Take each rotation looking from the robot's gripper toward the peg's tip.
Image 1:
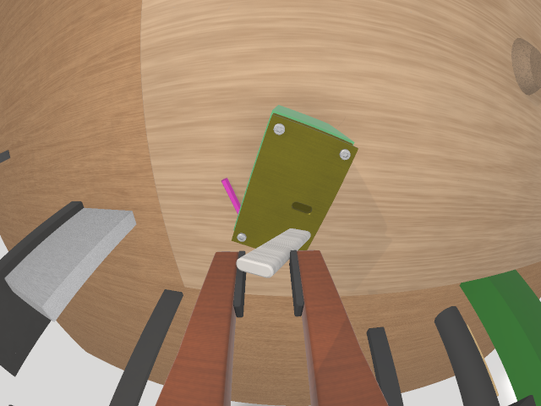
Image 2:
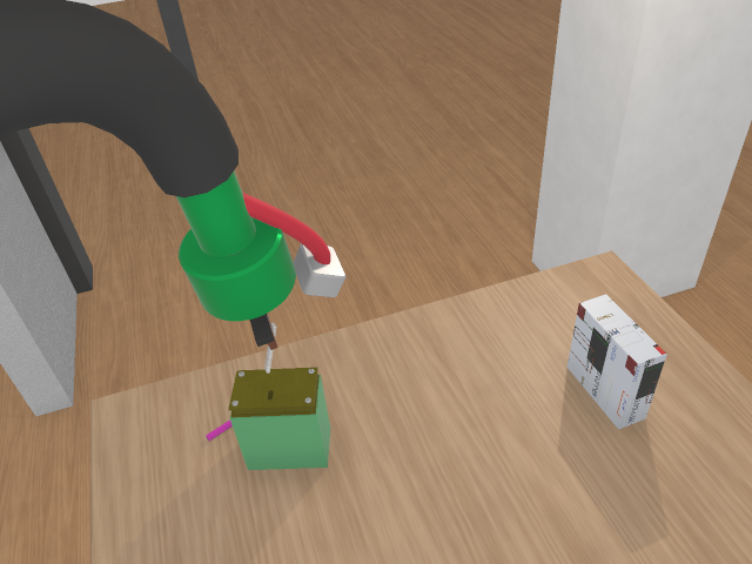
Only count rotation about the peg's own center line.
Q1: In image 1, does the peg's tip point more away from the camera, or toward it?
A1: away
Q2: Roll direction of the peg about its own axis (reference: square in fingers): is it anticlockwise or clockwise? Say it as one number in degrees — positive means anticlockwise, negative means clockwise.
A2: -7
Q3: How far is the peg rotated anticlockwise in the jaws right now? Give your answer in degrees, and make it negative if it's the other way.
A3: -7
